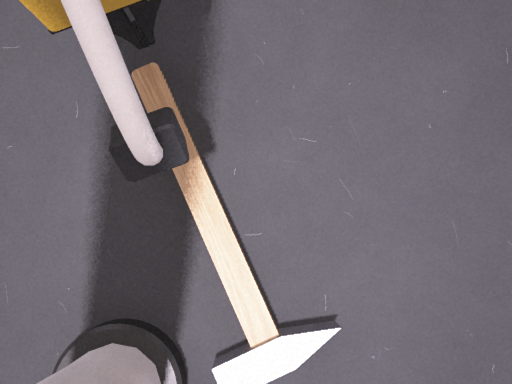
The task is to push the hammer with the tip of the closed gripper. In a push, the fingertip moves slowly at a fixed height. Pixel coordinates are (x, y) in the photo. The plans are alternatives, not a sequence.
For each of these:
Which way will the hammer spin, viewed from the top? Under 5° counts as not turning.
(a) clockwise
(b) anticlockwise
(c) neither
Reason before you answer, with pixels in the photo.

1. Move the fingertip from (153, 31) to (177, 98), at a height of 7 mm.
Center of mass: (258, 335)
Looking along the push, its line passes 1 mm left of the center of mass.
That leaves almost no lever to turn it.
Answer: c

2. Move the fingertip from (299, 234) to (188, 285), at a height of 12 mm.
Center of mass: (258, 335)
Looking along the push, its line passes 52 mm right of the center of mass.
Pushing on the right turns it counterclockwise.
Answer: b

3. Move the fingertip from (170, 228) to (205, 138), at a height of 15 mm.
Center of mass: (258, 335)
Looking along the push, its line passes 84 mm left of the center of mass.
Pushing on the left turns it clockwise.
Answer: a

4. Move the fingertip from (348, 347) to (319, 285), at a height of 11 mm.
Center of mass: (258, 335)
Looking along the push, its line passes 53 mm right of the center of mass.
Pushing on the right turns it counterclockwise.
Answer: b

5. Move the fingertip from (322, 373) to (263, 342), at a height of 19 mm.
Center of mass: (258, 335)
Looking along the push, its line passes 2 mm left of the center of mass.
That leaves almost no lever to turn it.
Answer: c
